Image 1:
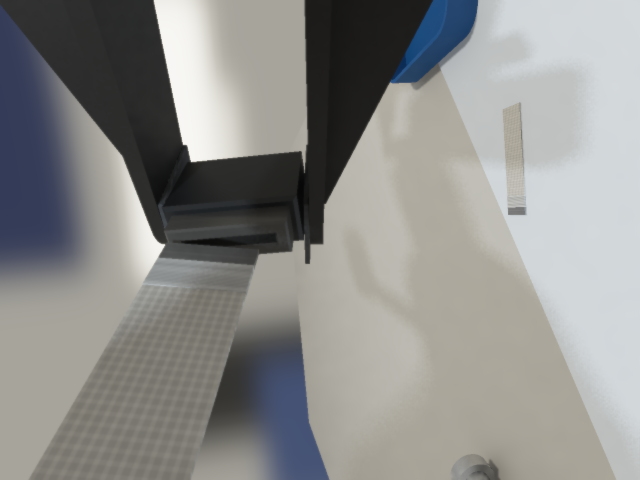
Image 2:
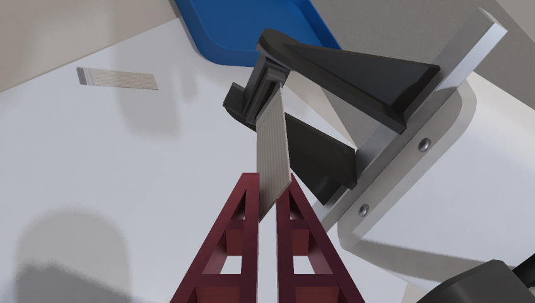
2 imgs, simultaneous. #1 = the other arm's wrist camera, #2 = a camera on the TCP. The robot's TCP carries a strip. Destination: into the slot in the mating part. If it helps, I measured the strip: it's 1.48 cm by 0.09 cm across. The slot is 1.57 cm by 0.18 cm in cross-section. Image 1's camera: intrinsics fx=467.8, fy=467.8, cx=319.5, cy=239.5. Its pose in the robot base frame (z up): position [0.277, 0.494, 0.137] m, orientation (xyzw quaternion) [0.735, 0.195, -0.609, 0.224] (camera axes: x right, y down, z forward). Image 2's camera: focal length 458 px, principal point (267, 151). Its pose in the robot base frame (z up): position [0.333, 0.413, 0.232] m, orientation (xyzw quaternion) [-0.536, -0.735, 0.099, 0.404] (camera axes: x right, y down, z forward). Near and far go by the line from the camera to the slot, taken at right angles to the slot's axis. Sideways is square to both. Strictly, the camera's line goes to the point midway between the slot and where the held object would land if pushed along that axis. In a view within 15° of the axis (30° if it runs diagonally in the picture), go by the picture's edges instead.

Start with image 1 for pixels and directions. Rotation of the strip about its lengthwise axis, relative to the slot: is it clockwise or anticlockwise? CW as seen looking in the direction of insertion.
Clockwise
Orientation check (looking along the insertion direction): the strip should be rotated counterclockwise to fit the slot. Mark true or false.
True
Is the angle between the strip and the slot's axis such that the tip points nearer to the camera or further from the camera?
Nearer
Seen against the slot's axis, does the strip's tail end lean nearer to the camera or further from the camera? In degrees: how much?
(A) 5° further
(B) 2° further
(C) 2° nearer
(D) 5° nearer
B
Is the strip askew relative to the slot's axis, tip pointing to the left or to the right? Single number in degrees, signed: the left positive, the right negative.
-3
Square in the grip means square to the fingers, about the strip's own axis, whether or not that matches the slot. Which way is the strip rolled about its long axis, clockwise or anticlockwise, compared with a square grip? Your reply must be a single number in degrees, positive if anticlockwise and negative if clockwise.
-31
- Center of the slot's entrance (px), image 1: (228, 242)
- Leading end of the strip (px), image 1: (212, 248)
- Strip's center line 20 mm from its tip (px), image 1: (170, 343)
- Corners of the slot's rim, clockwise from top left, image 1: (180, 242), (275, 234), (276, 243), (183, 251)
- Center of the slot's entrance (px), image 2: (265, 102)
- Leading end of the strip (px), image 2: (268, 100)
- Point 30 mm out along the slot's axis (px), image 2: (264, 154)
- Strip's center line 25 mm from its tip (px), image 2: (270, 138)
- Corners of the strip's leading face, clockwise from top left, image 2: (279, 82), (282, 83), (258, 118), (256, 117)
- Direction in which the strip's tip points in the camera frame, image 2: [-0.02, -0.53, 0.85]
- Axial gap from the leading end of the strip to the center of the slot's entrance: 2.0 mm
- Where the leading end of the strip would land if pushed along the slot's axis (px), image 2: (268, 97)
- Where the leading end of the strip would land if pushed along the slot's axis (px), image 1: (215, 240)
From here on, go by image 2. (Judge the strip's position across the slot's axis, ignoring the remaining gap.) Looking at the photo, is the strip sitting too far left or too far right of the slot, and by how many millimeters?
Too far right, 1.3 mm
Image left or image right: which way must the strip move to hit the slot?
Image left
